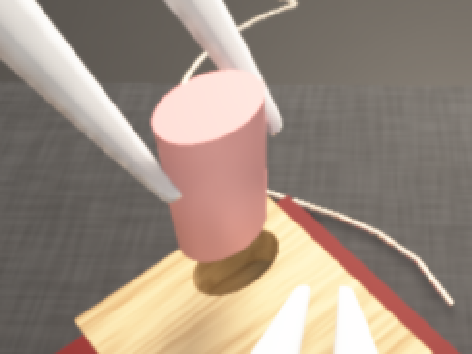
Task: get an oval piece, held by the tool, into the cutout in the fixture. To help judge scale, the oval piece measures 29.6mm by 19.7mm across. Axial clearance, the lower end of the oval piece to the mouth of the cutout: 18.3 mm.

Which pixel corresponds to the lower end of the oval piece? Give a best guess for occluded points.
(223, 227)

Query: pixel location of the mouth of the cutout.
(236, 260)

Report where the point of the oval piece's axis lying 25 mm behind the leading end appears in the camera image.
(218, 177)

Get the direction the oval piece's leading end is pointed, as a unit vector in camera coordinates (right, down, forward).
[-0.10, 0.59, 0.80]

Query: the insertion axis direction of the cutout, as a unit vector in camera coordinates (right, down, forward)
[0.01, 0.63, 0.78]

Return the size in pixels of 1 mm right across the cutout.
3.1

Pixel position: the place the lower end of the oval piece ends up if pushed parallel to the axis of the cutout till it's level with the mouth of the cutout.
(233, 259)

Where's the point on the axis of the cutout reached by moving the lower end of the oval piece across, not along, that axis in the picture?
(227, 228)

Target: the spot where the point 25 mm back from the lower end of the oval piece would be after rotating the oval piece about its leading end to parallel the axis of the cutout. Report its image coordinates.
(208, 174)

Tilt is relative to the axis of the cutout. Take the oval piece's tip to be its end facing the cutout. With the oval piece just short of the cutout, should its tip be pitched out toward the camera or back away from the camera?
Out toward the camera

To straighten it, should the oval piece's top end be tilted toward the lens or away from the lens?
Away from the lens, 5 degrees.

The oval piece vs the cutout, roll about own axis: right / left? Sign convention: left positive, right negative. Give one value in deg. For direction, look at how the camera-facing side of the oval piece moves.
-2

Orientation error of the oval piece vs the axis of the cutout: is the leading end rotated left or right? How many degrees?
left, 5°

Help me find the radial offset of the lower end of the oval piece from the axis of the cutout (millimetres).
1 mm
